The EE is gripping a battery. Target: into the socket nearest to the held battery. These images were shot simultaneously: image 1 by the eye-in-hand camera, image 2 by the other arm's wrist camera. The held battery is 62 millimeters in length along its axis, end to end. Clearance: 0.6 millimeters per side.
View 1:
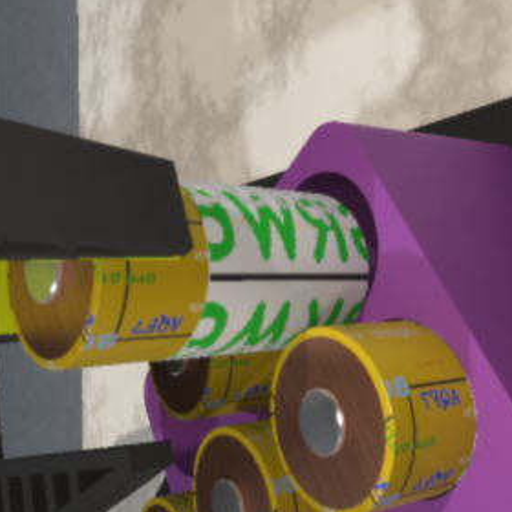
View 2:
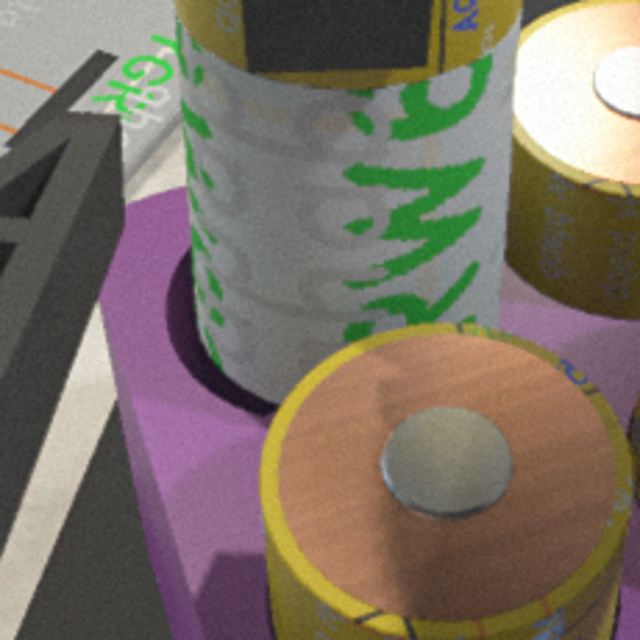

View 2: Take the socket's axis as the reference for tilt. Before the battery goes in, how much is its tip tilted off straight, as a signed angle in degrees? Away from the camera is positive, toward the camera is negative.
-7°
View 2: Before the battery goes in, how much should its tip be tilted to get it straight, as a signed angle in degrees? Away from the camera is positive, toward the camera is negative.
+7°
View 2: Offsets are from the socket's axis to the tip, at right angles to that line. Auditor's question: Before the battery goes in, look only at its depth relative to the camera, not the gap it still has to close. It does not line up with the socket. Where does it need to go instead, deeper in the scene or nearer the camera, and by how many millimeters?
Deeper in the scene, 3 mm
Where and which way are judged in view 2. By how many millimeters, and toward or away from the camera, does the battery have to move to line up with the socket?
3 mm away from the camera.
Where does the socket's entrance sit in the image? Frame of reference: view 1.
(322, 250)
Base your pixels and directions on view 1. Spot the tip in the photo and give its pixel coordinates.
(310, 269)
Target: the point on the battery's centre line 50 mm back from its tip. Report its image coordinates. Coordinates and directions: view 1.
(107, 267)
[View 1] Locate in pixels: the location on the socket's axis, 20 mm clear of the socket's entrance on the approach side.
(246, 249)
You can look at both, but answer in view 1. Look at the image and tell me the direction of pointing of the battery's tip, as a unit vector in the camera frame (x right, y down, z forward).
[0.74, 0.02, 0.67]
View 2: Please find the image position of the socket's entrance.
(319, 297)
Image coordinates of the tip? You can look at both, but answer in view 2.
(349, 306)
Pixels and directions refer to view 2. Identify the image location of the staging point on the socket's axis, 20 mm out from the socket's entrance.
(312, 171)
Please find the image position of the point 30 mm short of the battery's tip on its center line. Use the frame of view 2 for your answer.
(349, 82)
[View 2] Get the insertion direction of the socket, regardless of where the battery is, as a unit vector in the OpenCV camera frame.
[-0.03, 0.73, 0.68]
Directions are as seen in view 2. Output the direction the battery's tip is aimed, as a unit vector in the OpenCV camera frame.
[-0.05, 0.81, 0.59]
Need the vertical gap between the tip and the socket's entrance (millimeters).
2 mm
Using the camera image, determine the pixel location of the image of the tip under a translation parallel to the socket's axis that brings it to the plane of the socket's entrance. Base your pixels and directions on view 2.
(350, 317)
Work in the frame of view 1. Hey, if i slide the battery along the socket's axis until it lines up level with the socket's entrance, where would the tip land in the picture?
(317, 269)
